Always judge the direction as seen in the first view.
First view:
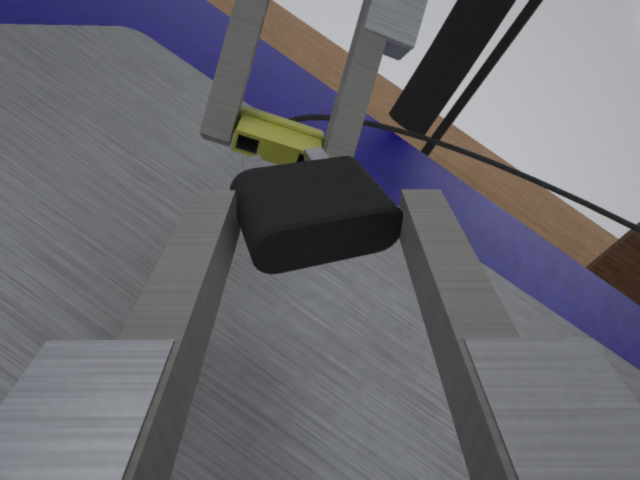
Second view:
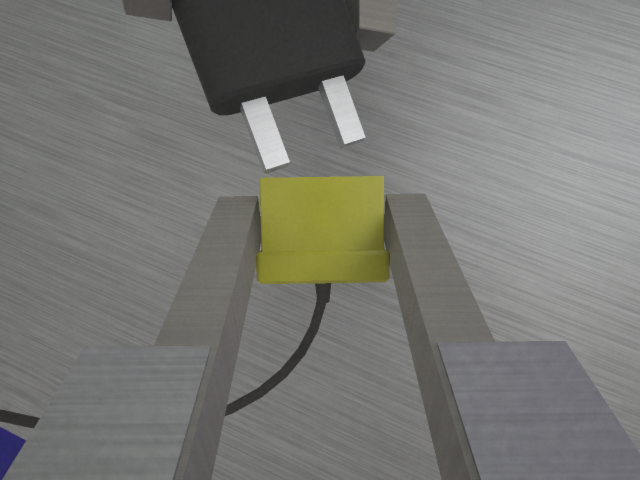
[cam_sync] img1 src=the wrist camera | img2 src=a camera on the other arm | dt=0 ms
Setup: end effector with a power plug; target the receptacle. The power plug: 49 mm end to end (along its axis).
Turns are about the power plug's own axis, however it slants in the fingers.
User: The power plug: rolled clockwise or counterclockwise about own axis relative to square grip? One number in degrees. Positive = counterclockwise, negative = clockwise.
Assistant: -3
